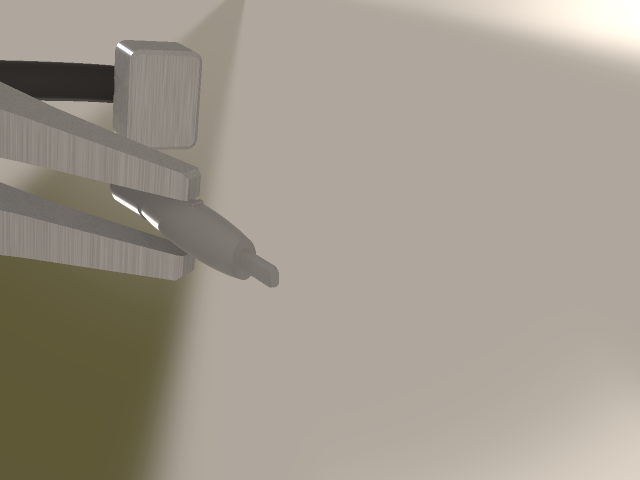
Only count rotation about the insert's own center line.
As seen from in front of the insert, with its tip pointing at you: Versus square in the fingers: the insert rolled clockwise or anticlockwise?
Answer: Anticlockwise
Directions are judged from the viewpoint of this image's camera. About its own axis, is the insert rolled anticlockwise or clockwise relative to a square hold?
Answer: Anticlockwise
